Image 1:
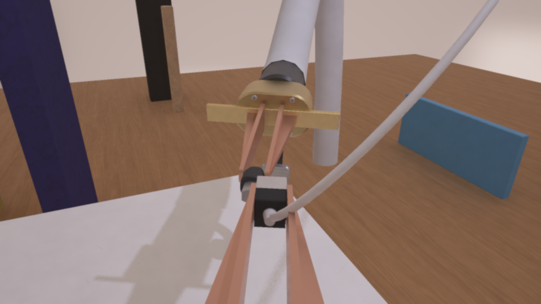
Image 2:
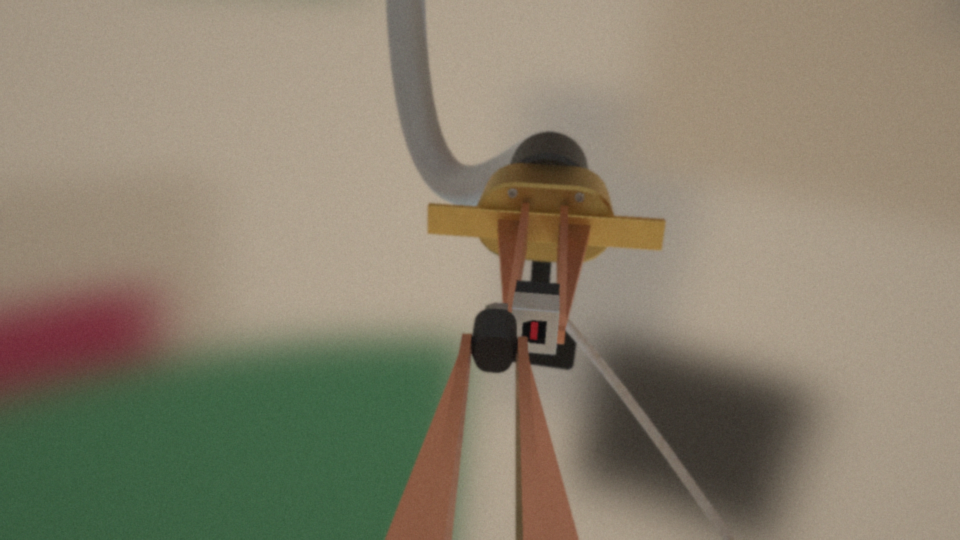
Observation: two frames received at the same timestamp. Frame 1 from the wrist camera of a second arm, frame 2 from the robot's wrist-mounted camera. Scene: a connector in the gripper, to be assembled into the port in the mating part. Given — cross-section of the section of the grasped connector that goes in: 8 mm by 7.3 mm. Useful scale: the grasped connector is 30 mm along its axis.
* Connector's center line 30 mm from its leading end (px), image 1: (255,174)
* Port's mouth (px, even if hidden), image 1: (271,189)
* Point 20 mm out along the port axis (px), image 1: (272,172)
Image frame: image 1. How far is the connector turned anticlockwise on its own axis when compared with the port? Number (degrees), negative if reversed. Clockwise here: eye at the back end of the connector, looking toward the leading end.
-0.2
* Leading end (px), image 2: (496,313)
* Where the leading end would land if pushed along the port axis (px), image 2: (496,312)
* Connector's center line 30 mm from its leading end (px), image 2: (493,354)
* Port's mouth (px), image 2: (534,331)
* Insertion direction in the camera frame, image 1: [-0.02, 0.40, -0.92]
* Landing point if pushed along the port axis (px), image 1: (247,197)
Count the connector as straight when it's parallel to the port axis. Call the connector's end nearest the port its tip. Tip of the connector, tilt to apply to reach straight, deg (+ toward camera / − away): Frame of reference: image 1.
-3.5°
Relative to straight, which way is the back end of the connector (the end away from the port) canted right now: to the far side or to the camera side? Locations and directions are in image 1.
Far side
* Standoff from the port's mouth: 1 mm
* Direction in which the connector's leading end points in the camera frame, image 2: [0.04, -0.31, 0.95]
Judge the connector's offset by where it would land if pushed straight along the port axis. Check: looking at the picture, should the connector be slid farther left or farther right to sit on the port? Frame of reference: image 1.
Farther right
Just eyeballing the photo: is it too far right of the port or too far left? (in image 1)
It's too far left.
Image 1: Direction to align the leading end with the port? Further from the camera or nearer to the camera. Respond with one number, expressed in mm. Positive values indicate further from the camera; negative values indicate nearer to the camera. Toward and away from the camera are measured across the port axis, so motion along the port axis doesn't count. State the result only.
-7
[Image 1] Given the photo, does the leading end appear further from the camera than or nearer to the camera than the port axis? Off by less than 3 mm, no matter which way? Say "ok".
Further
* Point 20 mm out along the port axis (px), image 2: (531,362)
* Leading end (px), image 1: (247,196)
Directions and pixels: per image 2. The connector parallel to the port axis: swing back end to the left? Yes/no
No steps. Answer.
Yes
